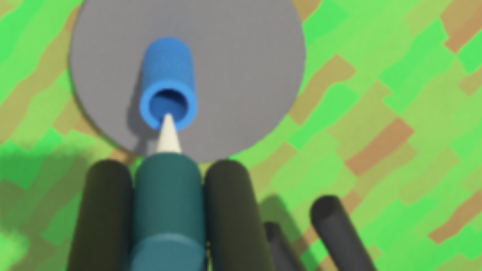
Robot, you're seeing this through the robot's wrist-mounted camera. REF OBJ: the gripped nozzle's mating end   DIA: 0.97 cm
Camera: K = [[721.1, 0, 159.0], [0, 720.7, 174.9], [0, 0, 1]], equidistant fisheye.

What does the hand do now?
It's lined up and straight, so guide it straight in.
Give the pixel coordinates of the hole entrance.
[168, 106]
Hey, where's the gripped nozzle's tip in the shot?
[168, 116]
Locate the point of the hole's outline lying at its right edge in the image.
[188, 106]
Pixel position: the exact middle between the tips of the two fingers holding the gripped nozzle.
[167, 187]
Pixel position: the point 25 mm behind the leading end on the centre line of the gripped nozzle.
[168, 157]
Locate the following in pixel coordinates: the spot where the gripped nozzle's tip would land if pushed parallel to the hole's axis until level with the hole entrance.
[168, 107]
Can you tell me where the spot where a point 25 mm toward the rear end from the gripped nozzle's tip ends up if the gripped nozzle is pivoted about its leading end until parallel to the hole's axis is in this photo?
[168, 158]
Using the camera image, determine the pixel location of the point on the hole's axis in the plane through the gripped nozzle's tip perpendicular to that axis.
[168, 116]
